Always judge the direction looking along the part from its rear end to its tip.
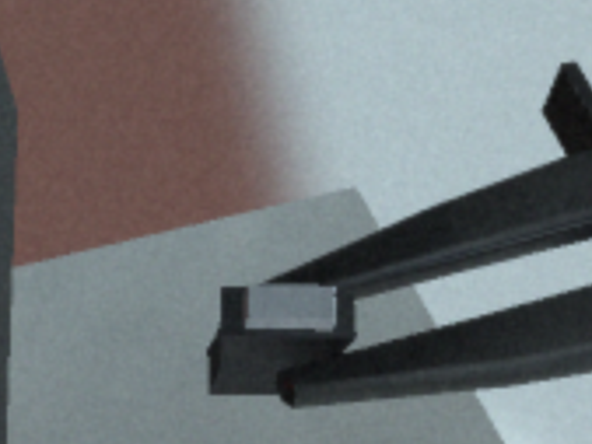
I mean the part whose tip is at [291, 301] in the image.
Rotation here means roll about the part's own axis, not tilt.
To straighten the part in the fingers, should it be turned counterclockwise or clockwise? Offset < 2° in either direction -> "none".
clockwise

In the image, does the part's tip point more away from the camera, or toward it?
toward
